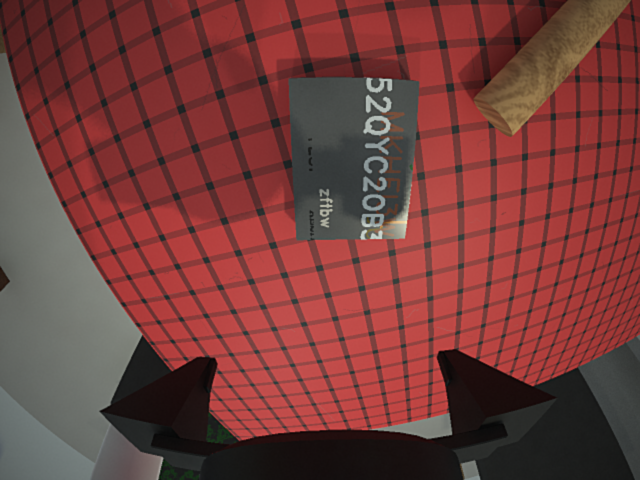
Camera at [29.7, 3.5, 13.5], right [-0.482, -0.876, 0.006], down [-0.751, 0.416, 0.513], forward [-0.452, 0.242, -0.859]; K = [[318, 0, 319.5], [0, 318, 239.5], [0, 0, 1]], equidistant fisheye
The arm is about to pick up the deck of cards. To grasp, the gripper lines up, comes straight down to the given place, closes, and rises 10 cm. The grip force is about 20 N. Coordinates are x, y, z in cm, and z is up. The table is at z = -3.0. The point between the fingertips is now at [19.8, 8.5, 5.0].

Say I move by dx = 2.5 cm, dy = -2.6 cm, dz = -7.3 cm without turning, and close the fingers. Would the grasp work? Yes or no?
Yes
